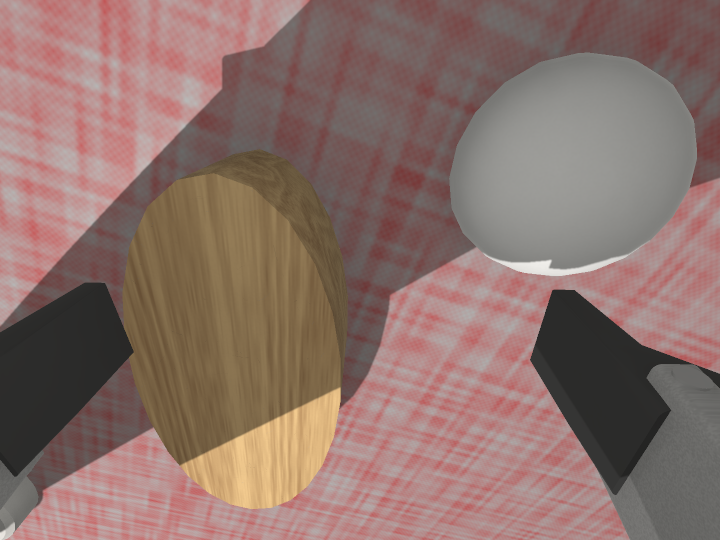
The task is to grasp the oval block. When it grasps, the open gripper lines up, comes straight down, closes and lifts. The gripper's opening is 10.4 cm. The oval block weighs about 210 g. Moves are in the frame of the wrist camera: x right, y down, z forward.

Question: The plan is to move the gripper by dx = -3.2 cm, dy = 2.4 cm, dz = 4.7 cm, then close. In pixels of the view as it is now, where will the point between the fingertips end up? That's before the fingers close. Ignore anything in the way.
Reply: [257, 367]

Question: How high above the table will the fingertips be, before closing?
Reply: 2.7 cm

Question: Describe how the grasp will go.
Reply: It's held firmly, and lifts cleanly.
